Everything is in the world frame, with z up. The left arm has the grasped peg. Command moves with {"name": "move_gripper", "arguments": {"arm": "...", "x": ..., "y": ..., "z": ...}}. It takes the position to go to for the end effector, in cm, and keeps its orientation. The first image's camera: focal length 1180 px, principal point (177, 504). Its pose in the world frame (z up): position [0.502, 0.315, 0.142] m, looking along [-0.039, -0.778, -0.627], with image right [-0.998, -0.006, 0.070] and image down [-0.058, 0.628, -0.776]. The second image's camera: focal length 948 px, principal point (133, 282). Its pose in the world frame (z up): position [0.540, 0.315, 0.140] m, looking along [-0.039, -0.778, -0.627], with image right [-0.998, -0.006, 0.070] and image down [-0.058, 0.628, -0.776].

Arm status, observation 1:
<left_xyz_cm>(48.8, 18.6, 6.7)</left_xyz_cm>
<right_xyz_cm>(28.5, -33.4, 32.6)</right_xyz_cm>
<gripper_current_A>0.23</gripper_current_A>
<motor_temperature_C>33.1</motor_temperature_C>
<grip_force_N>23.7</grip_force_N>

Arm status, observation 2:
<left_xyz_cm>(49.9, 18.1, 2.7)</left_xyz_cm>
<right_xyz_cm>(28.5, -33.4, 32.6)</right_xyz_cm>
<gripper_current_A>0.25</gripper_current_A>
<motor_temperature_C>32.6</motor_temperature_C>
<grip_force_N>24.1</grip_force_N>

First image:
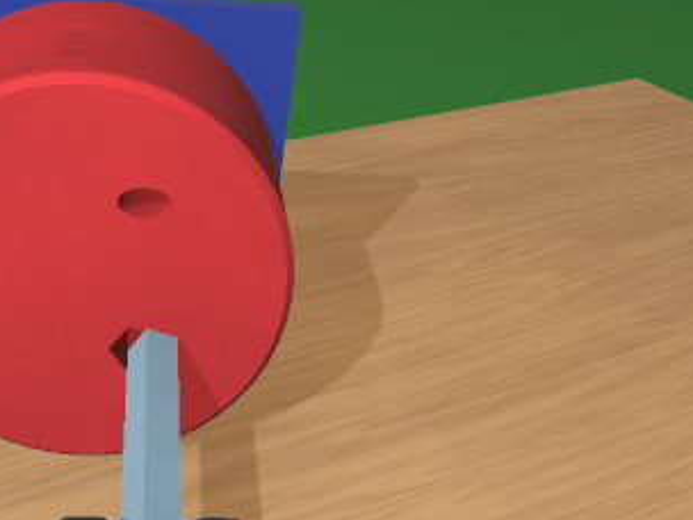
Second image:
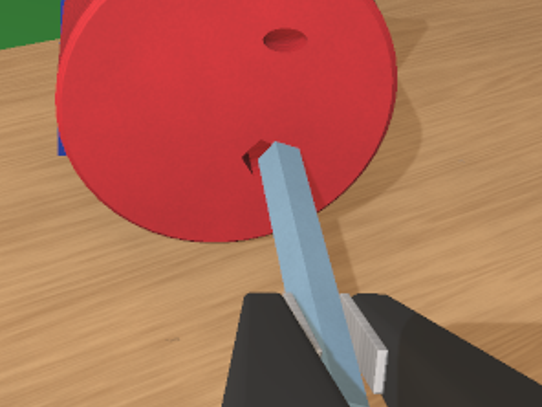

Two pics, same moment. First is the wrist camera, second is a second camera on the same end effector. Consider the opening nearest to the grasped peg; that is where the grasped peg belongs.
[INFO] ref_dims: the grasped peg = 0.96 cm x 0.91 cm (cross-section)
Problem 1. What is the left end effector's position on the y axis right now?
18.1 cm
